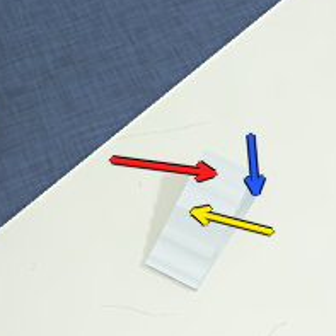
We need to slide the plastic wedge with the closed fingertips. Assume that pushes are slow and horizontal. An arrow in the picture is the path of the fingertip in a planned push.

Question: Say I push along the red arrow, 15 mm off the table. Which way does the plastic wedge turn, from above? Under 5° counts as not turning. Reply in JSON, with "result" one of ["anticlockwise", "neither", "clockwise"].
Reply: {"result": "clockwise"}
